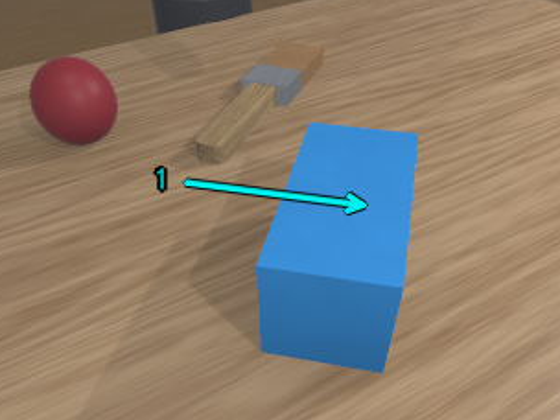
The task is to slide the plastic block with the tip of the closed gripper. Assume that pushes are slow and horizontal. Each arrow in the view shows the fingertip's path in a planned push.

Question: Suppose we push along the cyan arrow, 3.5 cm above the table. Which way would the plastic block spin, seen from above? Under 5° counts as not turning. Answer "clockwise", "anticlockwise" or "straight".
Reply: clockwise
